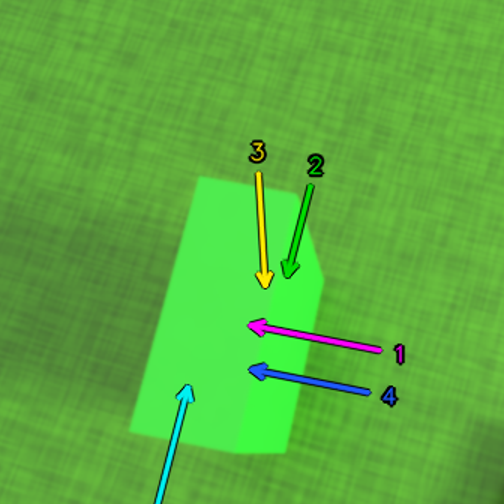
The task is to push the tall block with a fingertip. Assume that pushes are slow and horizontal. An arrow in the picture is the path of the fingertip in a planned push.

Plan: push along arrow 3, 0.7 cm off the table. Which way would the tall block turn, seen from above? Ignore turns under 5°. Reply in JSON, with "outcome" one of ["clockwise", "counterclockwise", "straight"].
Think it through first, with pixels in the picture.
The push goes from (258, 173) to (265, 285).
In the picture, it goes mostly down.
The center of mass is at (249, 338). Projected to the push's height, it's at (268, 354).
The push's line passes through the center of mass.
Pushing down, through the center of mass, slides it with almost no turn.
Answer: {"outcome": "straight"}
